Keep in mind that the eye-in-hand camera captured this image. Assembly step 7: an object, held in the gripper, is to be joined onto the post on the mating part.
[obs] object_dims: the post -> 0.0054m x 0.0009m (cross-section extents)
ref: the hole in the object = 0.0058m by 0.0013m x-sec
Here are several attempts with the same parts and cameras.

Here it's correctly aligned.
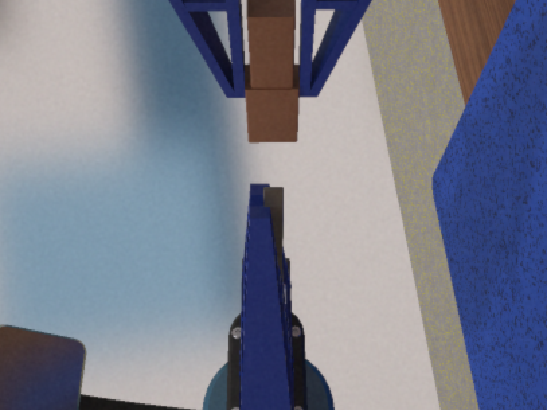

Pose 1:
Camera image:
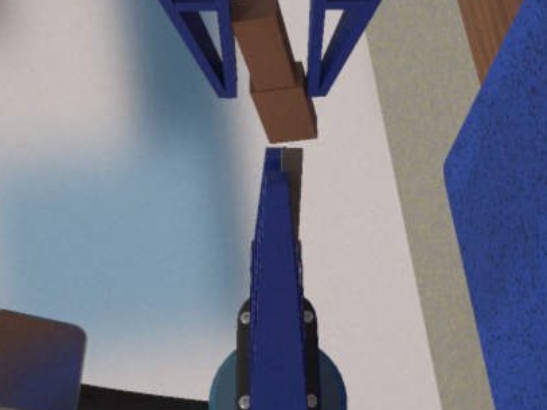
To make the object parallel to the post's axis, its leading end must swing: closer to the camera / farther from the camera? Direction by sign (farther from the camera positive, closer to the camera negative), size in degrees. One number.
-0.7
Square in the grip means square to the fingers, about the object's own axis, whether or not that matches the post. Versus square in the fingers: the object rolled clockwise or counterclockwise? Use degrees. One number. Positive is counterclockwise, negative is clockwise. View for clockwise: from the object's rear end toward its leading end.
0.0
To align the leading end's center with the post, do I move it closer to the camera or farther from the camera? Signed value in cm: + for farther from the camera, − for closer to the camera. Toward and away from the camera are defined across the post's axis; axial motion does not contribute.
-0.01
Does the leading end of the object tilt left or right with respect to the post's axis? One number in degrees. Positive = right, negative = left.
+11.1
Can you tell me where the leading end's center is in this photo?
(293, 129)
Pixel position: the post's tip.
(292, 149)
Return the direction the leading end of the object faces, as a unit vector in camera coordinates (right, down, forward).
[0.19, 0.51, 0.84]

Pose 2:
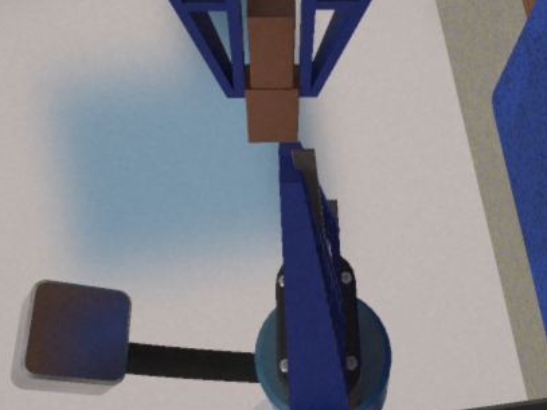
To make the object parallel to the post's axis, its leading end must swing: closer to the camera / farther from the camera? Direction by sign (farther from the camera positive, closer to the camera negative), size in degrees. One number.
+6.1
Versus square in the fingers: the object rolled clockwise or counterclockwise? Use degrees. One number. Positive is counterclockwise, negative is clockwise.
0.0
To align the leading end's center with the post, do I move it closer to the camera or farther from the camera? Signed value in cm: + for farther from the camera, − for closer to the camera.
-0.54
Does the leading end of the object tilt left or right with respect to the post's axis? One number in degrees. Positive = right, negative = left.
-6.4
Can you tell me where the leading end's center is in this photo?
(272, 130)
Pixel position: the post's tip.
(303, 150)
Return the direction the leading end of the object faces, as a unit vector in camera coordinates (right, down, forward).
[-0.01, 0.52, 0.85]

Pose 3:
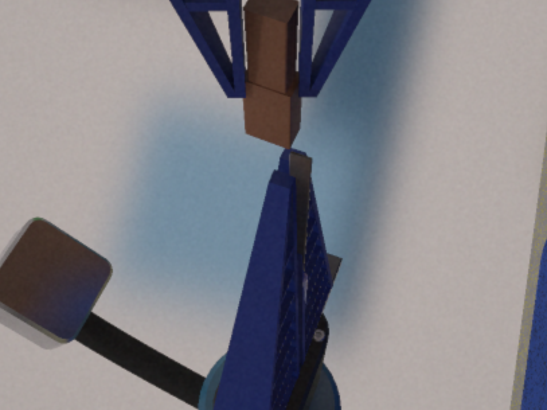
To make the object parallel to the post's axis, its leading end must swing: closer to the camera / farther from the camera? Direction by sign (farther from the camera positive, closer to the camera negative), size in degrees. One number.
0.0
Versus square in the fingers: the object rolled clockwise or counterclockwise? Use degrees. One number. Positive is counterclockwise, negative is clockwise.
-24.1
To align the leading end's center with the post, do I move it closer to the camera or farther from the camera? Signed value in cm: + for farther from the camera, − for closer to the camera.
-0.64
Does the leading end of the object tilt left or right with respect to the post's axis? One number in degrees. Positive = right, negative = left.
0.0
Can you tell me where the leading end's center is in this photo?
(272, 130)
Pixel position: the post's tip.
(301, 155)
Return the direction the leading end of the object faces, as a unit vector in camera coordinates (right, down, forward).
[-0.01, 0.52, 0.85]

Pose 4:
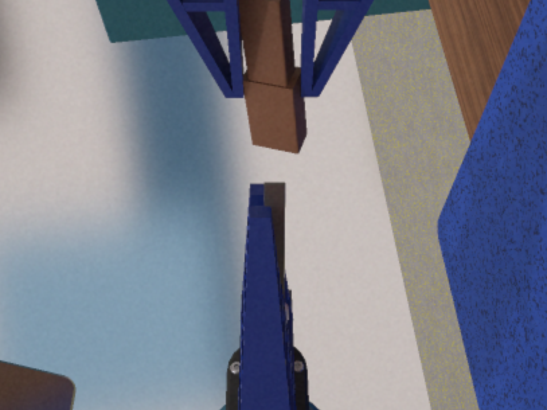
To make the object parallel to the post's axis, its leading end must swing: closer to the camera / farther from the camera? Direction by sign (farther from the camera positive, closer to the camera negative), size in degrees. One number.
+3.9
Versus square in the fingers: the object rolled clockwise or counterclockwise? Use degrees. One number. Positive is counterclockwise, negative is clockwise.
-19.7
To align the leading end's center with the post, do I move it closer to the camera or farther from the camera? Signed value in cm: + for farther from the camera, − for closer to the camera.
-0.01
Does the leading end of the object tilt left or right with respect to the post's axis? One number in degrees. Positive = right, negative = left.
+4.5
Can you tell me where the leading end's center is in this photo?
(279, 139)
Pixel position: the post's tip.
(274, 182)
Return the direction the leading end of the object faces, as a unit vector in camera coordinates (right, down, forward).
[0.07, 0.65, 0.76]

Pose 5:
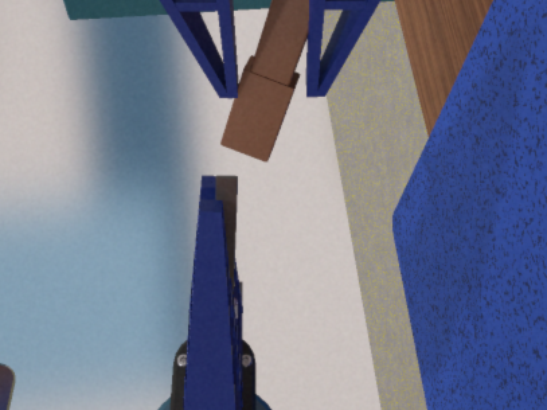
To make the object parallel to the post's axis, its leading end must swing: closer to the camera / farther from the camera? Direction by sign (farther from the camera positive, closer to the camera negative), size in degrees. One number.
+15.5
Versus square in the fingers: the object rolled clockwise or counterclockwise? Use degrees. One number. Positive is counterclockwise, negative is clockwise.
-13.9
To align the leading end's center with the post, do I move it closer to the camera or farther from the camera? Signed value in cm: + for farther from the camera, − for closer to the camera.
0.00
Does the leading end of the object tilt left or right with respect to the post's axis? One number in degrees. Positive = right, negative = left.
-13.0
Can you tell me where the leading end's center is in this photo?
(247, 146)
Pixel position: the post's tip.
(226, 176)
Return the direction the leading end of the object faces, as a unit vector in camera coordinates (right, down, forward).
[-0.29, 0.75, 0.59]

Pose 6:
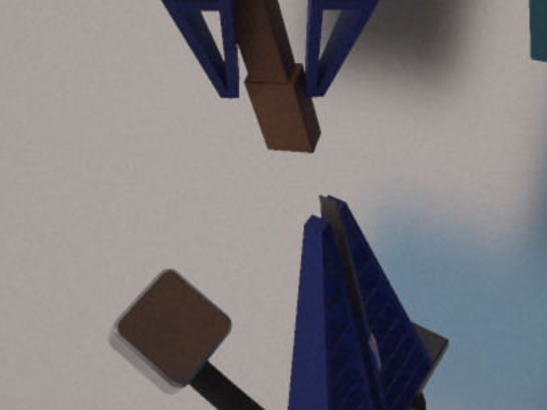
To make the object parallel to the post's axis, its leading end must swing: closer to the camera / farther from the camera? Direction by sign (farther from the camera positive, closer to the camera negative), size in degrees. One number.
+3.7
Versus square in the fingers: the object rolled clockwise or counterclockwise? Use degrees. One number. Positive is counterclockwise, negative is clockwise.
-19.5
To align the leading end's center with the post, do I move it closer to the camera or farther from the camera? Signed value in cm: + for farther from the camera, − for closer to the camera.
-0.41
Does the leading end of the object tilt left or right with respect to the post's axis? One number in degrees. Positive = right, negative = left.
+1.1
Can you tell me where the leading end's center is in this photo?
(294, 141)
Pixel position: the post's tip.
(327, 199)
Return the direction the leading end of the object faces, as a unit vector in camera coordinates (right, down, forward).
[0.23, 0.68, 0.69]
